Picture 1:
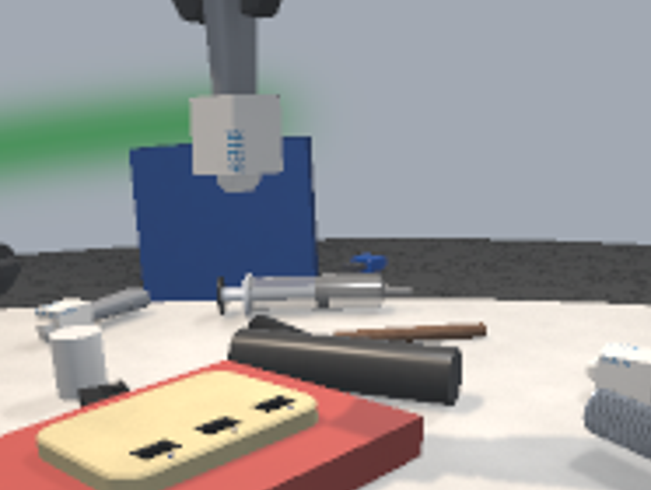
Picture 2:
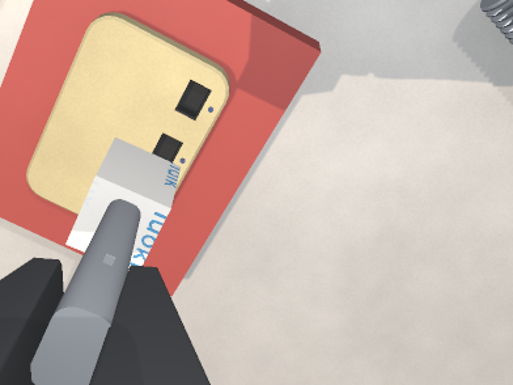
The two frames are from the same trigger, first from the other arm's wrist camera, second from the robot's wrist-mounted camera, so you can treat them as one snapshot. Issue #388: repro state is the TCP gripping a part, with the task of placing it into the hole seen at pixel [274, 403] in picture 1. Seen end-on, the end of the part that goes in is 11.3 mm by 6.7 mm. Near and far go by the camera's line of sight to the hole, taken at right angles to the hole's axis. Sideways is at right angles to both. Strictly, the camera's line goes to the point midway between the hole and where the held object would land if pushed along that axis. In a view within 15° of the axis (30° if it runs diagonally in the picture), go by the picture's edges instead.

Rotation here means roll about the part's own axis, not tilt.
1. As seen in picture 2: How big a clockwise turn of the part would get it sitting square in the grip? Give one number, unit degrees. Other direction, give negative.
-22.4

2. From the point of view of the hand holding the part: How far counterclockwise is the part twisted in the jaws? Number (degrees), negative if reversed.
-22.4
